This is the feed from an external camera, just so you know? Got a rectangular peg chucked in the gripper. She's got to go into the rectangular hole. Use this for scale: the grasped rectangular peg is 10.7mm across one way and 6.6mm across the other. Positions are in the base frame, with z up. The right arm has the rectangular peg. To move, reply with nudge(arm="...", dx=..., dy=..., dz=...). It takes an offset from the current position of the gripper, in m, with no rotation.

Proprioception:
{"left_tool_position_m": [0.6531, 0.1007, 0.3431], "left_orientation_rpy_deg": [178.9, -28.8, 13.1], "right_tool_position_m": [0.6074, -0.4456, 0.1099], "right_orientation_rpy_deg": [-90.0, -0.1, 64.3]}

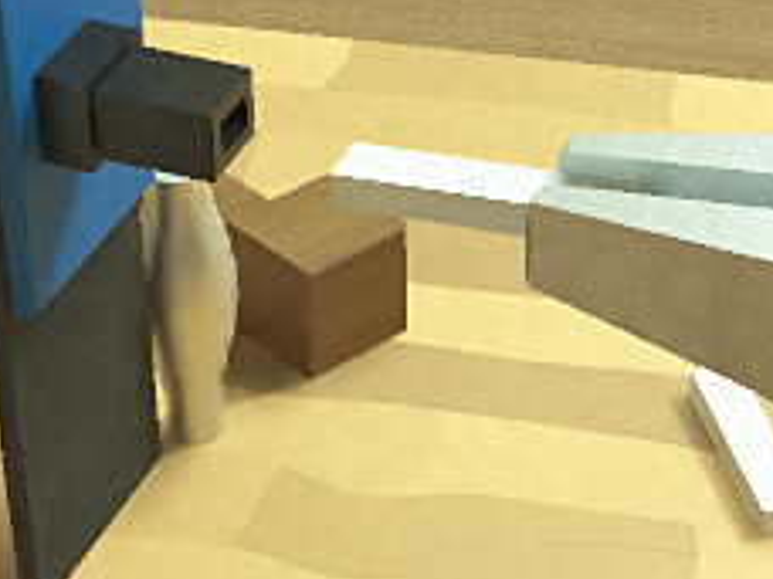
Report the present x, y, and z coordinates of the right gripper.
[0.6074, -0.4456, 0.1099]
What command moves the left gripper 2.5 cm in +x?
nudge(arm="left", dx=0.0250, dy=0.0000, dz=0.0000)
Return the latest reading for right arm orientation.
[-90.0, -0.1, 64.3]
